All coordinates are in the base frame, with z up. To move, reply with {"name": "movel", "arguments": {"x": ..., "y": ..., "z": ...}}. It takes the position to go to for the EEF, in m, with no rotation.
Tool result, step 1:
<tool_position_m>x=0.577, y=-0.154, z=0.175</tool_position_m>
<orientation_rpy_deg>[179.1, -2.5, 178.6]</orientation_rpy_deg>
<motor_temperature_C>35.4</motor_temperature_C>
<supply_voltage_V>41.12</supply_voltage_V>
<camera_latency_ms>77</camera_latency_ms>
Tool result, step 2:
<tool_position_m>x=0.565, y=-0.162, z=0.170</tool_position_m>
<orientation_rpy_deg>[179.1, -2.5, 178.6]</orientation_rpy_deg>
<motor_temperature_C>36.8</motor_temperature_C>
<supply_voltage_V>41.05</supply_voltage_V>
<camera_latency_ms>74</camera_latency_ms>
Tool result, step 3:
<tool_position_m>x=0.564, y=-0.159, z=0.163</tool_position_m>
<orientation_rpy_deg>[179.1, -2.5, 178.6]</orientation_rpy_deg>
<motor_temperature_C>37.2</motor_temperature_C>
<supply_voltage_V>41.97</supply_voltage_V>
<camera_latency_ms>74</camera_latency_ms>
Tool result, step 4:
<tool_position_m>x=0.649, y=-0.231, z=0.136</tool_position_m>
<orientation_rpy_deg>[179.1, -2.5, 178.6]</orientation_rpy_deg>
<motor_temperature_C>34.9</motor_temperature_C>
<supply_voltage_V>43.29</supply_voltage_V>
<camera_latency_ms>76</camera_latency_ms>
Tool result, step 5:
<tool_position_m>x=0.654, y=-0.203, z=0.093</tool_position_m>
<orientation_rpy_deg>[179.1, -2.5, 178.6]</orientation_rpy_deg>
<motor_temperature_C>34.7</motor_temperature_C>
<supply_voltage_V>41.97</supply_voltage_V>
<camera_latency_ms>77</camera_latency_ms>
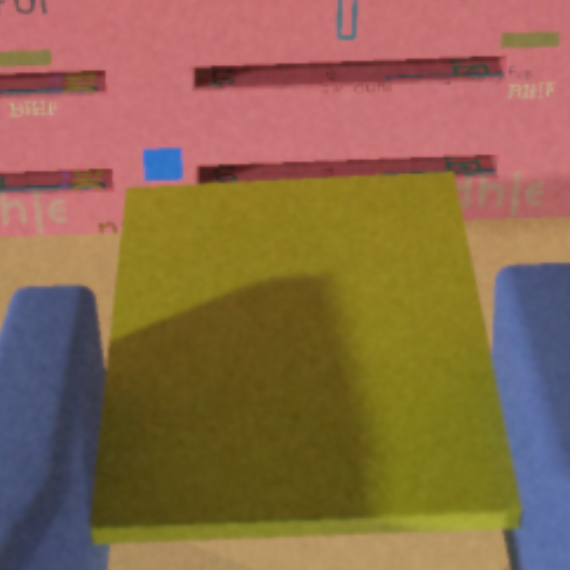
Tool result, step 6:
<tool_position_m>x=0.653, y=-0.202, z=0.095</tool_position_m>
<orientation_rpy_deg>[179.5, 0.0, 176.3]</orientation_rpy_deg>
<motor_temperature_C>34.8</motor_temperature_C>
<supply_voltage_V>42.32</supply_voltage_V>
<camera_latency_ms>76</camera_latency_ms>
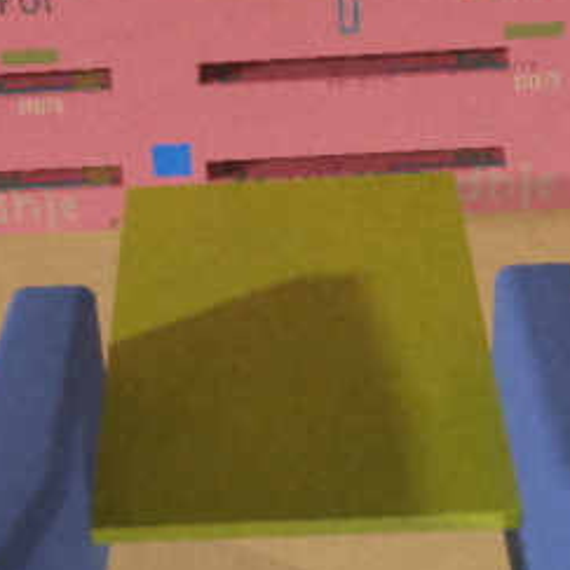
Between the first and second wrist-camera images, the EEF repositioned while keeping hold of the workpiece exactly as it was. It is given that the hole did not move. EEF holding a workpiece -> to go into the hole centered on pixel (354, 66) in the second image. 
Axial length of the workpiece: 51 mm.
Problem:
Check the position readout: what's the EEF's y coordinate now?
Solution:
-0.202

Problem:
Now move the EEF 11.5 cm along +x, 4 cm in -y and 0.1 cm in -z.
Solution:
{"name": "movel", "arguments": {"x": 0.768, "y": -0.242, "z": 0.094}}

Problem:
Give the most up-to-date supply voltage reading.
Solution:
42.32 V
